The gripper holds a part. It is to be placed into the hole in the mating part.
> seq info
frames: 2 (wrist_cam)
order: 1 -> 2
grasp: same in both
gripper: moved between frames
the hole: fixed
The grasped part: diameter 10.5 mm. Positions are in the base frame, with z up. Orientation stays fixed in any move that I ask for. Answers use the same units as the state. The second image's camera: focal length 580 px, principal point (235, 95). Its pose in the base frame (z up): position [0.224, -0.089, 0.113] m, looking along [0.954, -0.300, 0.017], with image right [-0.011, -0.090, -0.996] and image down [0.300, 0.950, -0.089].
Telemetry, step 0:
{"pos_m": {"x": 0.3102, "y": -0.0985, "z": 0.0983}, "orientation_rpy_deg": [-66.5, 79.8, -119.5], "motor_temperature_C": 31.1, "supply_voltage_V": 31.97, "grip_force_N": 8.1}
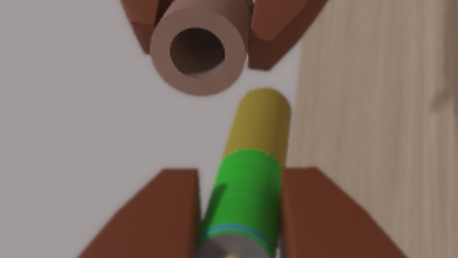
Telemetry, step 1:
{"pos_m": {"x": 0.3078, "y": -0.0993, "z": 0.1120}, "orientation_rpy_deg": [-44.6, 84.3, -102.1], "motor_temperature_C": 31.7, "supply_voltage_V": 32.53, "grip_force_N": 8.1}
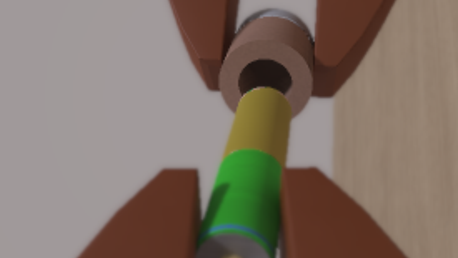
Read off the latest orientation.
[-44.6, 84.3, -102.1]

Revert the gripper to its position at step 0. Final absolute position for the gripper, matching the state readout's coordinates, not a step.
{"x": 0.3102, "y": -0.0985, "z": 0.0983}

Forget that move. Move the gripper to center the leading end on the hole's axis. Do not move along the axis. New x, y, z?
{"x": 0.3066, "y": -0.1008, "z": 0.1128}
